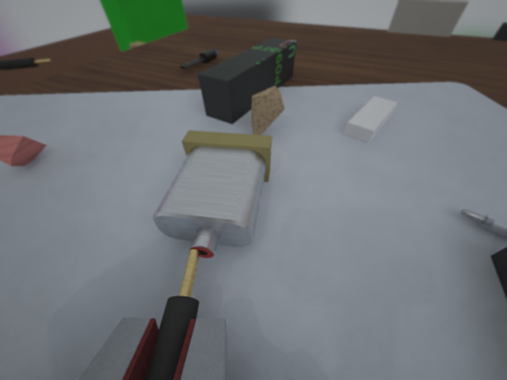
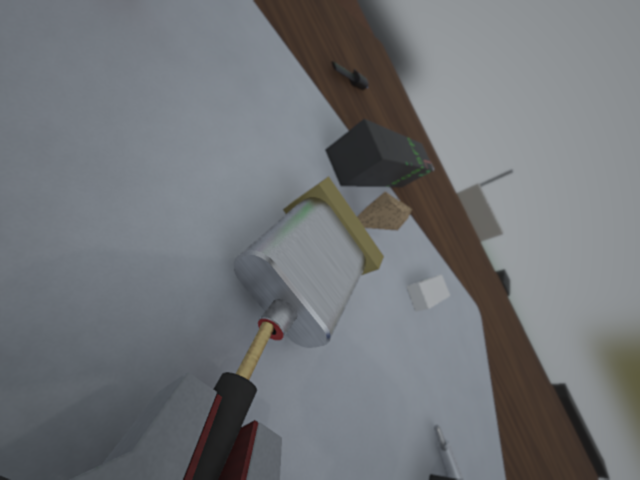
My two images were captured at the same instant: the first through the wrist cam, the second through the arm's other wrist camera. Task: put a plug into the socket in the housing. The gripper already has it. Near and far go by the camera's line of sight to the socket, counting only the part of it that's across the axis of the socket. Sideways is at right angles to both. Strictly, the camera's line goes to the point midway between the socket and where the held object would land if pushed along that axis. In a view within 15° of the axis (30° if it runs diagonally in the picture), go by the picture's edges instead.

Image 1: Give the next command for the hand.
Swing the plug's rear end 6 degrees left and 6 degrees to the far side, pivoting on its leading end. Shift the plug 3 mm right and 1 mm to the far side. Then slide it straight in.
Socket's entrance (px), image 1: (202, 252)
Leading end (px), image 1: (195, 250)
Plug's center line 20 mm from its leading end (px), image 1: (181, 308)
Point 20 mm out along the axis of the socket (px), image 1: (182, 310)
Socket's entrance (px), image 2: (270, 329)
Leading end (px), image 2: (268, 324)
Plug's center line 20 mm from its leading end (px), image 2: (235, 391)
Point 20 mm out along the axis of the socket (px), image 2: (227, 389)
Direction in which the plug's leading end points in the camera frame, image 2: [0.27, -0.59, 0.76]
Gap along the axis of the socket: 0 mm
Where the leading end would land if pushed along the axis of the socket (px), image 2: (269, 323)
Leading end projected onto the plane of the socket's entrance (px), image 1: (195, 249)
